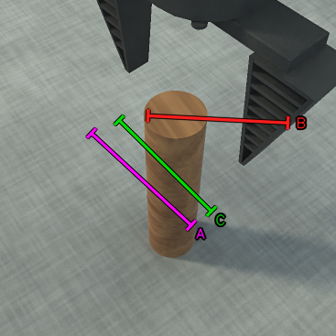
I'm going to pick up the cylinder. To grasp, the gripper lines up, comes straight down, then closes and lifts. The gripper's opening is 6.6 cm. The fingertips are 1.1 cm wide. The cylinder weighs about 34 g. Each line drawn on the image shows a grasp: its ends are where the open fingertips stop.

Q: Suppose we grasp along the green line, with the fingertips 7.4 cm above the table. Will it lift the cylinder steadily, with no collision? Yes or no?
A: Yes
